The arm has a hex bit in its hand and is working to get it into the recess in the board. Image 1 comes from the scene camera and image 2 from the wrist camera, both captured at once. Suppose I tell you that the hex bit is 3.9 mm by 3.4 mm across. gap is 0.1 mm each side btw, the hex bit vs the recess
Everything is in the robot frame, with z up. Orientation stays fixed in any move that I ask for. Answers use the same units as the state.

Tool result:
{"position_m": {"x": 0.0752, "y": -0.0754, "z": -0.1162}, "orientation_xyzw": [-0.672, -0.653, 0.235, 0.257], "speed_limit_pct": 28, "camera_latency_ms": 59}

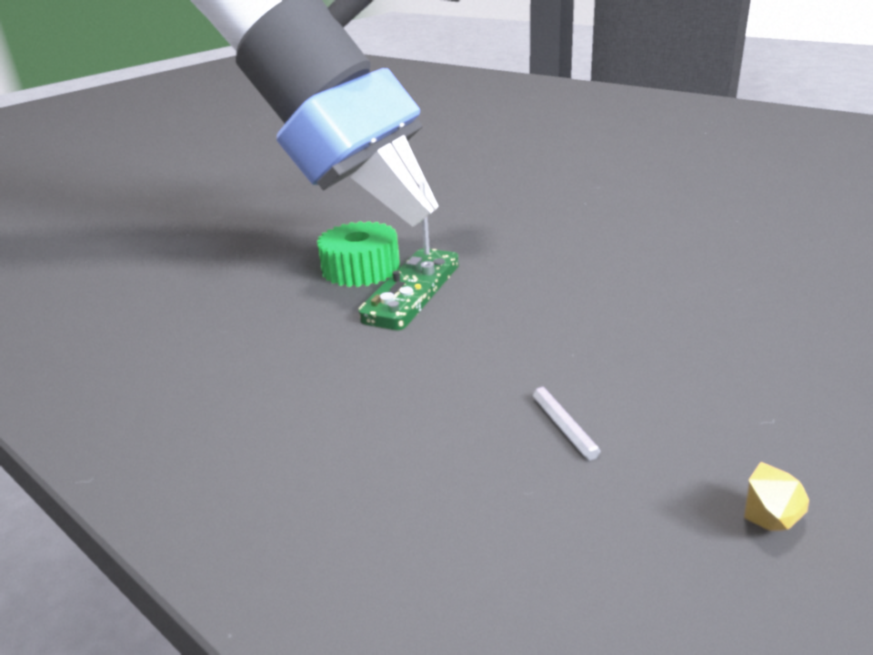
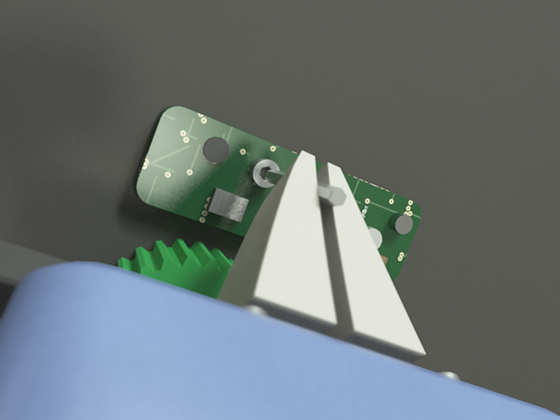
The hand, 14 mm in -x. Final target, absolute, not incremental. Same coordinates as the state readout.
{"x": 0.0612, "y": -0.0754, "z": -0.1162}
